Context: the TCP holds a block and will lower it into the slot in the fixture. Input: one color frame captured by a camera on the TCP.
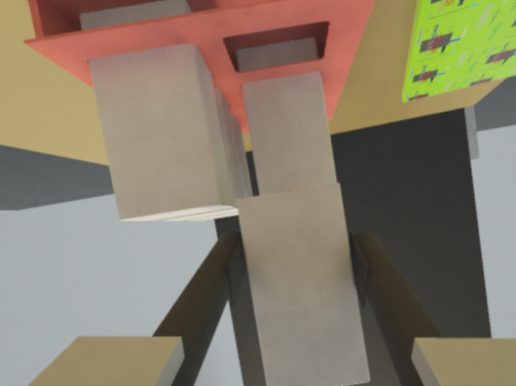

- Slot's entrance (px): [278, 51]
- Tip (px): [288, 195]
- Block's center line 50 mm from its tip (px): [305, 301]
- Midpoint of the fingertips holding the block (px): [298, 247]
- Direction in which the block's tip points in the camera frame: [-0.16, -0.99, -0.03]
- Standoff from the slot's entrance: 65.2 mm
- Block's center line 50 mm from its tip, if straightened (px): [305, 300]
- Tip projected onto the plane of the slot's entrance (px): [265, 51]
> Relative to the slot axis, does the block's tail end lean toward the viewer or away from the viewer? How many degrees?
Toward, 2.3°
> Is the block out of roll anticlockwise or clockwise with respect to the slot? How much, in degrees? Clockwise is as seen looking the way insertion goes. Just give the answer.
Anticlockwise, 0.6°
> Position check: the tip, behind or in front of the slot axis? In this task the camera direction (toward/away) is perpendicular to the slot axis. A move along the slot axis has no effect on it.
In front
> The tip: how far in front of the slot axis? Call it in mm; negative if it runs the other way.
2.1
